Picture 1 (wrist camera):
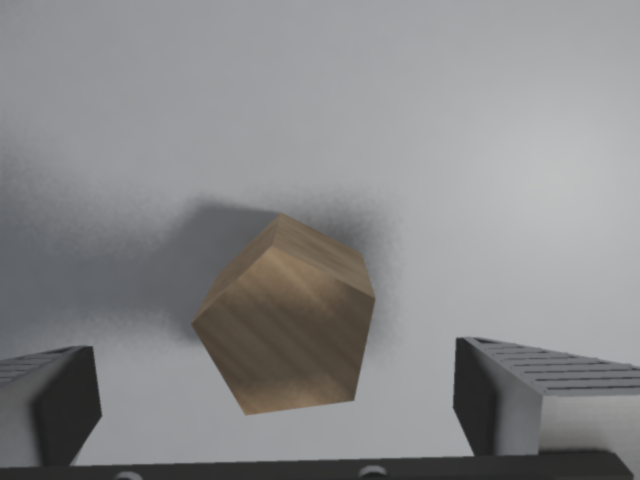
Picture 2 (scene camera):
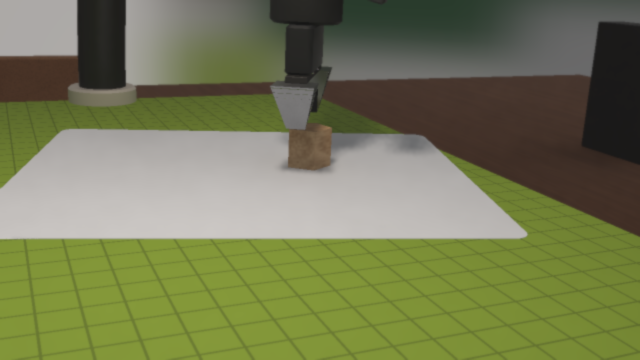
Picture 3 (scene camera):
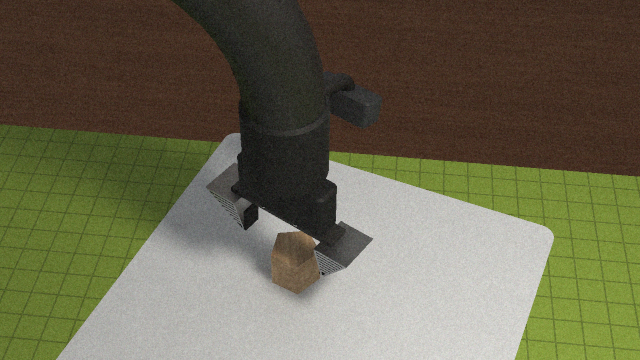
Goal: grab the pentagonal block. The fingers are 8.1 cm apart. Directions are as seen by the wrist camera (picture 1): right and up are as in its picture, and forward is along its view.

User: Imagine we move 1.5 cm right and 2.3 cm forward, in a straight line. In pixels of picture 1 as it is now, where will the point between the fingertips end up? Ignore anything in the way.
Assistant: [337, 354]

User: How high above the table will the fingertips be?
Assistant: 2.2 cm

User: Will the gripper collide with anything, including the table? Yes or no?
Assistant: No
